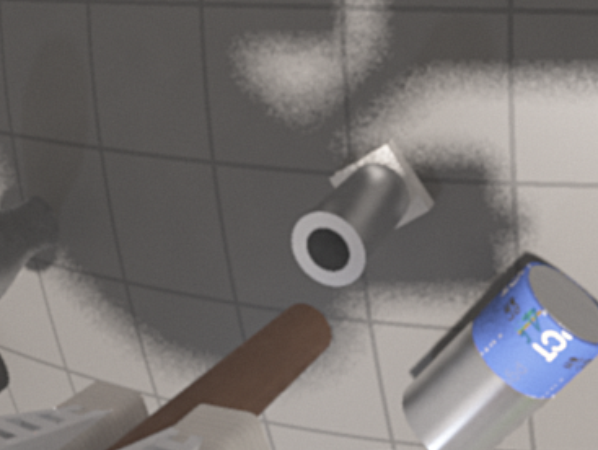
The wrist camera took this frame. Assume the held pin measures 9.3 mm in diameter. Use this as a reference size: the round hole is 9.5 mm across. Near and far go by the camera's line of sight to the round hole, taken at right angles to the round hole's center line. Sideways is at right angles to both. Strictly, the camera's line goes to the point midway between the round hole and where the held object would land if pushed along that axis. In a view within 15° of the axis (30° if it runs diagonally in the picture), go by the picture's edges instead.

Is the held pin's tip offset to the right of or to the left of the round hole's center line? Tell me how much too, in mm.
Right, 6.3 mm
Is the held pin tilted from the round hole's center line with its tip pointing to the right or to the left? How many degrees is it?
Right, 7 degrees
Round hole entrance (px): (327, 249)
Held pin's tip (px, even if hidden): (310, 325)
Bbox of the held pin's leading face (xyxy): [293, 307, 328, 344]
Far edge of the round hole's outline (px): (315, 264)
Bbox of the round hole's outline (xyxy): [306, 227, 350, 271]
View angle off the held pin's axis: 38 degrees
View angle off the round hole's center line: 34 degrees
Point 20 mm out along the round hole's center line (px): (287, 295)
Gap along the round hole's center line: 22.8 mm
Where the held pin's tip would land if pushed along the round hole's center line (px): (353, 270)
